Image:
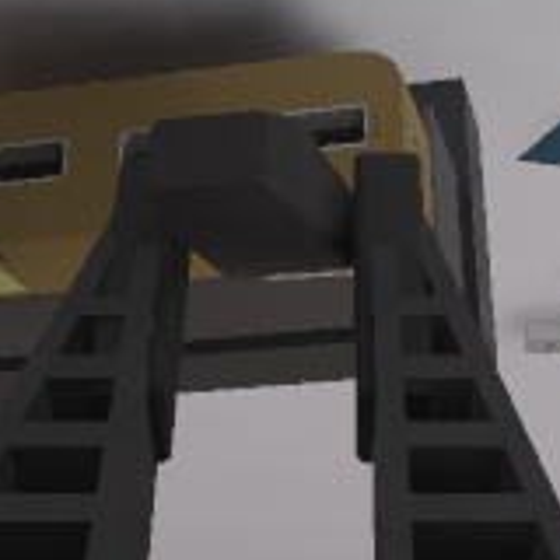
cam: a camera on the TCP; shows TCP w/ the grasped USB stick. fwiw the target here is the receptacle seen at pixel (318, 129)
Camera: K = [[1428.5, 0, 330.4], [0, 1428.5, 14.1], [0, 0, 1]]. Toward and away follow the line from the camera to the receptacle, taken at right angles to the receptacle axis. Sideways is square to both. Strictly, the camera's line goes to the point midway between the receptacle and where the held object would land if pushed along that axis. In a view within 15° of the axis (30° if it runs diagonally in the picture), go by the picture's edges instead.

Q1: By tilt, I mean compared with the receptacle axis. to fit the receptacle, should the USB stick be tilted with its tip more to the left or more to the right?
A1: left
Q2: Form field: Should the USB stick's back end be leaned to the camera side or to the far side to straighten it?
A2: The back end should be leaned 5° to the far side.
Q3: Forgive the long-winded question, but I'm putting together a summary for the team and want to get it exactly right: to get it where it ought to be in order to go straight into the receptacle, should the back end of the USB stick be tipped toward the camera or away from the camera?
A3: Away
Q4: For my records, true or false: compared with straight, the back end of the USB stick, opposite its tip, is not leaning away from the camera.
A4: True
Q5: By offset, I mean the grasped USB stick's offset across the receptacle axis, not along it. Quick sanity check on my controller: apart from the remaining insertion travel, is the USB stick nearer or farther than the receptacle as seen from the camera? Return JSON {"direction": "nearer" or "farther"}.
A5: {"direction": "nearer"}
